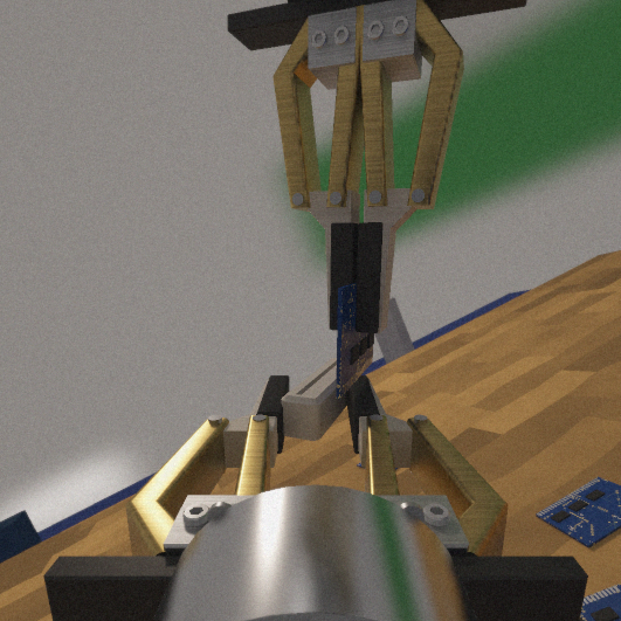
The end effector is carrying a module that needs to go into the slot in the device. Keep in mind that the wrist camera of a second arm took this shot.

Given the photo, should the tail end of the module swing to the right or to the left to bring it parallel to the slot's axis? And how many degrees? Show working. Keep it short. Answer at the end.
Leading end at (356, 378)
10 mm back along its center line: (357, 355)
If it were straight, that would be at (357, 355)
The difference has a component of 0.0 px to the right
At about 2.4 px/mm, that's 0.0 / 2.4 = 0.0 mm
Its tail end leans asin(0.0 / 10) = 0° that way
Answer: 0 degrees
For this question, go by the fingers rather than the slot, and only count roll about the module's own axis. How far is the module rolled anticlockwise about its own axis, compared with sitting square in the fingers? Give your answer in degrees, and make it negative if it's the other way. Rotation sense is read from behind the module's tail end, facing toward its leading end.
0
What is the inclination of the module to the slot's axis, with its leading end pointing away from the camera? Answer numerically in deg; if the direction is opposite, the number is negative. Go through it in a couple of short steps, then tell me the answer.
Leading end at (356, 378)
10 mm back along its center line: (357, 355)
If it were straight, that would be at (357, 355)
The difference has a component of 0.0 px further from the camera
At about 0.62 px/mm, that's 0.0 / 0.62 = 0.0 mm
Its tail end leans asin(0.0 / 10) = 0° that way
Answer: 0
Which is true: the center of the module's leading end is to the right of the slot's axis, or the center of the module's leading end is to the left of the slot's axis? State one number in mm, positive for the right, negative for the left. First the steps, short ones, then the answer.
Leading end at (356, 378), slot at (322, 374)
Gap along the axis ≈ 0.1 mm
Pushed straight in, it lands at (356, 378)
Its miss has a component of 34.6 px to the right
Scale that way ≈ 2.33 px/mm
Offset = 34.6 / 2.33 = 14.8 mm
Answer: 14.8
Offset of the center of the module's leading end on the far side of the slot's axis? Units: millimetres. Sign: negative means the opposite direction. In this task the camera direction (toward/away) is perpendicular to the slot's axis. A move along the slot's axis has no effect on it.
-4.4
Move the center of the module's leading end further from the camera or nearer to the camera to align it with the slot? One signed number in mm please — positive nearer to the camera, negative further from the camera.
-4.4
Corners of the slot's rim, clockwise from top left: (295, 394), (338, 359), (342, 359), (301, 395)
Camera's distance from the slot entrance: 18.3 cm
